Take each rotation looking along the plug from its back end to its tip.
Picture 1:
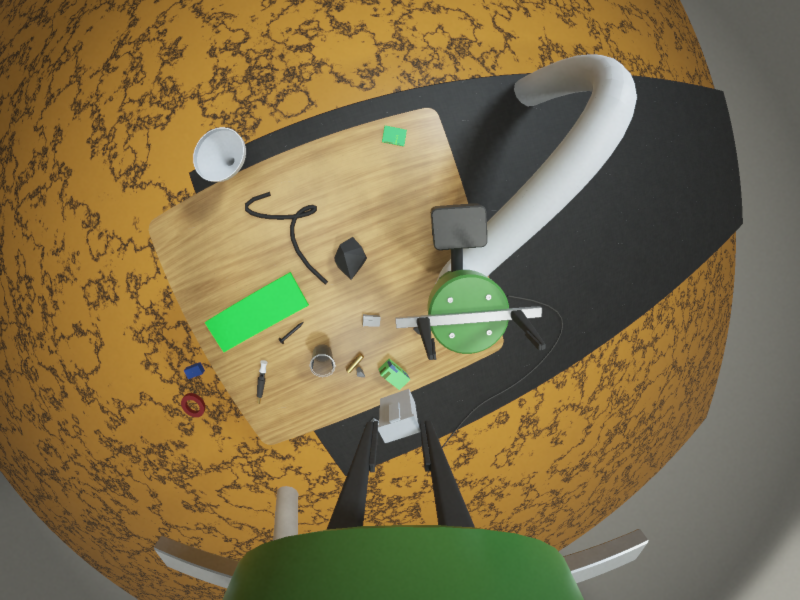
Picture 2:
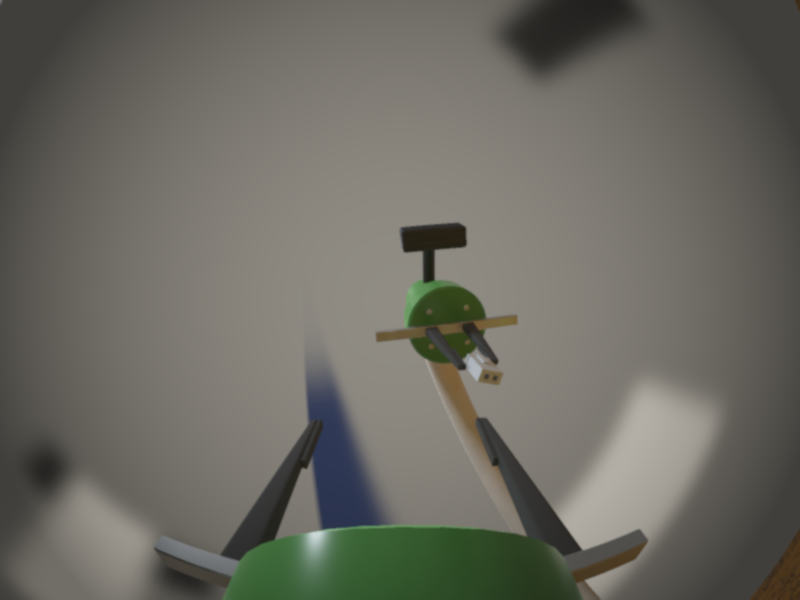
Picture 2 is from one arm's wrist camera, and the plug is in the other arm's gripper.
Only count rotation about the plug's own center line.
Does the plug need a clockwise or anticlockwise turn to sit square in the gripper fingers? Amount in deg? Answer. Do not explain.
21° clockwise
